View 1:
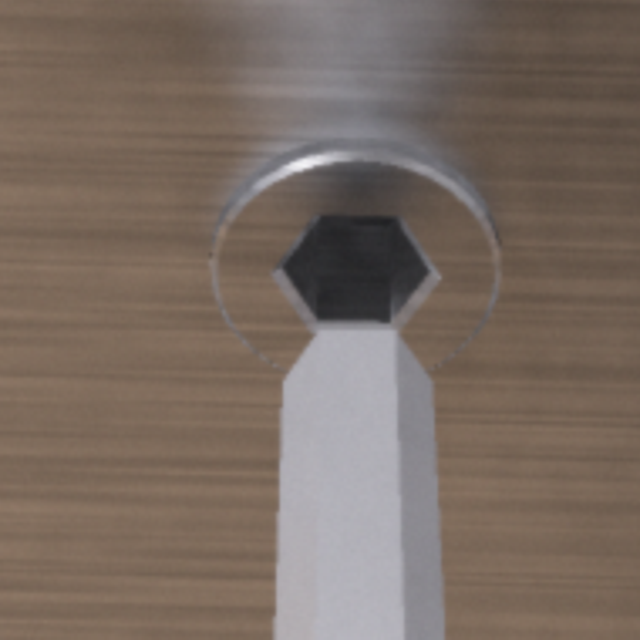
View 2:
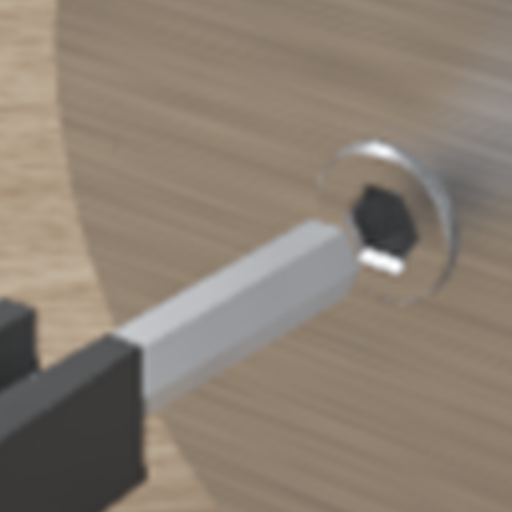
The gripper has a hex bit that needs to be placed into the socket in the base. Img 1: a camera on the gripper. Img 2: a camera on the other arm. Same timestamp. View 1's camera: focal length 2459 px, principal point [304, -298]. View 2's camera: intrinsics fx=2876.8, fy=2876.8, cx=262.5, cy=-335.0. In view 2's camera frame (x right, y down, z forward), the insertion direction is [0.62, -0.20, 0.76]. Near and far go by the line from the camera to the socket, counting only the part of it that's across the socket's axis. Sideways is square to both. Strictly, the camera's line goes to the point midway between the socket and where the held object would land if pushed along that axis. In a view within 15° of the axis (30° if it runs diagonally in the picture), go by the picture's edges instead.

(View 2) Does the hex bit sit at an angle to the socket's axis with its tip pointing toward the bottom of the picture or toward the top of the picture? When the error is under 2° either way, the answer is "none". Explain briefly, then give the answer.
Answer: Tip at [330, 256]
20 mm back along its center line: [210, 327]
If it were straight, that would be at [210, 327]
The difference has a component of 0.0 px toward the bottom of the picture
At about 10.27 px/mm, that's 0.0 / 10.27 = 0.0 mm
Its rear end leans asin(0.0 / 20) = 0° that way
Final answer: none
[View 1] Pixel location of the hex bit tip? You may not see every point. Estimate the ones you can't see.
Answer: [357, 375]
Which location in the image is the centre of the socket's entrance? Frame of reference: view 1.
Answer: [356, 275]
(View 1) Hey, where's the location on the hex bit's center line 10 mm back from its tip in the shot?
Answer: [358, 499]
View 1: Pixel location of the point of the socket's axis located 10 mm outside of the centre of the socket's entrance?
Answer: [356, 386]
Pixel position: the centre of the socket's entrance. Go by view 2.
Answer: [380, 225]
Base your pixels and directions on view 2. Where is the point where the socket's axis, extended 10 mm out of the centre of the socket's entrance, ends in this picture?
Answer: [324, 258]
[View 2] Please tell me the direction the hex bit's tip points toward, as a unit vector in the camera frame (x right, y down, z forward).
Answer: [0.62, -0.20, 0.76]
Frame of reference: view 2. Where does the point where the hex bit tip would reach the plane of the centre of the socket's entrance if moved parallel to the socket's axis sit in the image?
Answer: [380, 227]
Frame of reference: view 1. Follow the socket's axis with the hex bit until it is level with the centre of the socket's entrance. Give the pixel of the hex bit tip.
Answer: [356, 277]
